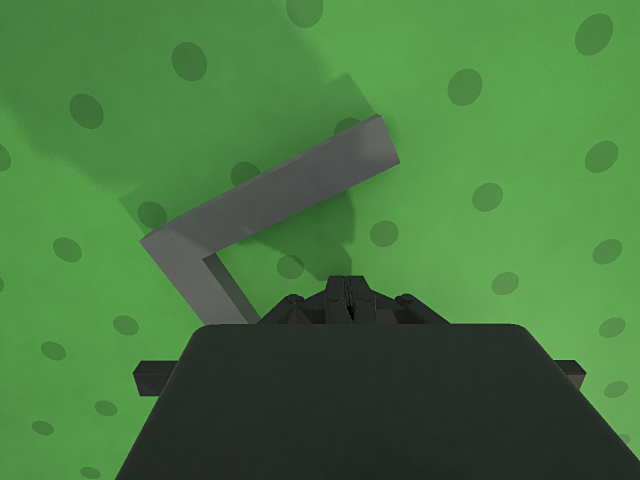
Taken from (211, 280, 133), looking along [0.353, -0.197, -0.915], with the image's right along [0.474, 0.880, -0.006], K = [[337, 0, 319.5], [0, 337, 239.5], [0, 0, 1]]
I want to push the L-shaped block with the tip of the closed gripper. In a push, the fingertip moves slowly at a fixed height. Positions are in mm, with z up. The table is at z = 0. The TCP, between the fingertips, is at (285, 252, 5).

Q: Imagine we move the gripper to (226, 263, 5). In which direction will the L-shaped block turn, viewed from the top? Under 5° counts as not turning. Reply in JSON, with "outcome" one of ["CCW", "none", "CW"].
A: {"outcome": "CCW"}
